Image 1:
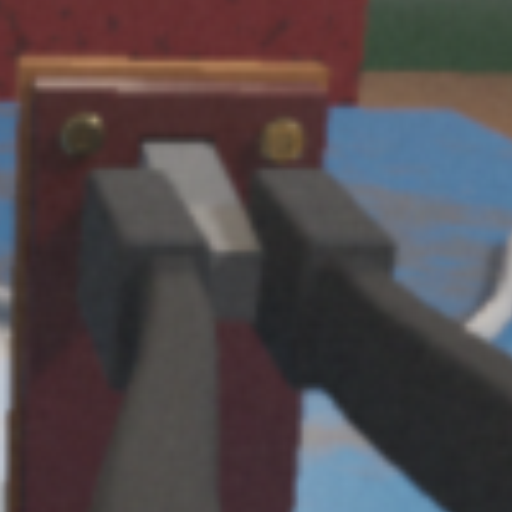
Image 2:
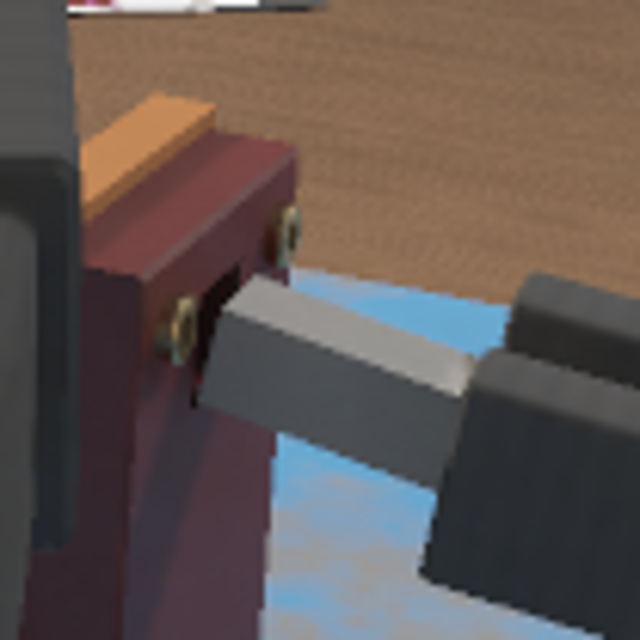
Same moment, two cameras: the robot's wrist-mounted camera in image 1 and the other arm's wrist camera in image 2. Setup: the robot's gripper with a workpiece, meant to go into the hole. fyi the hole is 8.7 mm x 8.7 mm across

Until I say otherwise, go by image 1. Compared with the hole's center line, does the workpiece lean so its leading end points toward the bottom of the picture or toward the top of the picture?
up
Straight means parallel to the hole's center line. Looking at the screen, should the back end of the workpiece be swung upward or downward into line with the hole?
upward
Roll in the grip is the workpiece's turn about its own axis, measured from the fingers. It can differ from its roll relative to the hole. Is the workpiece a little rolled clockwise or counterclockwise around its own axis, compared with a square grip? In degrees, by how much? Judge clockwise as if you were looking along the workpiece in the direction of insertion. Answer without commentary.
0 deg
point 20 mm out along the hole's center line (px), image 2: (481, 388)
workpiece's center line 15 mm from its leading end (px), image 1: (196, 230)
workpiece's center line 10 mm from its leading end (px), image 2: (354, 385)
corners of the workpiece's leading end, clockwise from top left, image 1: (143, 143), (210, 144), (204, 205), (138, 204)
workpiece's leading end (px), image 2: (226, 337)
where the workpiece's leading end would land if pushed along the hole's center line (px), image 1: (172, 173)
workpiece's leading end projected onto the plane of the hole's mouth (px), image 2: (215, 335)
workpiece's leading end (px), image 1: (174, 174)
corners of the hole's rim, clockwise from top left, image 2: (199, 297), (241, 260), (232, 370), (191, 409)
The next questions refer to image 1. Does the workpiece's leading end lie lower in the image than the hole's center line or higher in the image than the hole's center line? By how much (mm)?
0 mm
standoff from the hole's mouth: 1 mm
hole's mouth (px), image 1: (174, 173)
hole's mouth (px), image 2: (216, 334)
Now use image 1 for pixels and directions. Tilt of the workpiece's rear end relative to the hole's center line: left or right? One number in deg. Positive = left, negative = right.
-1
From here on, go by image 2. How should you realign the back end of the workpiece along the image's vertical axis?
Tilt it up
